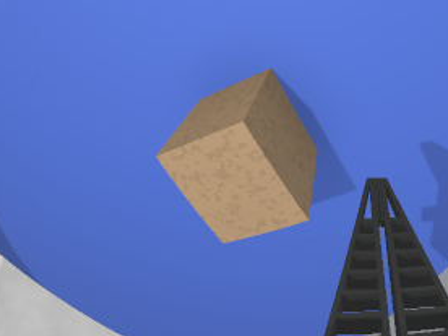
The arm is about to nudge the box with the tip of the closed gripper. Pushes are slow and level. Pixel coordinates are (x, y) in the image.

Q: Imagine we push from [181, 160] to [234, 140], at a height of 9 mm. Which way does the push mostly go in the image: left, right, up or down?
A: right

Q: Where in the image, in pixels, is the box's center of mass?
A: [246, 154]

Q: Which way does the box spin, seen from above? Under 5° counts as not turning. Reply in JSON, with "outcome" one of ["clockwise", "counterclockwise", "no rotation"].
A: {"outcome": "no rotation"}
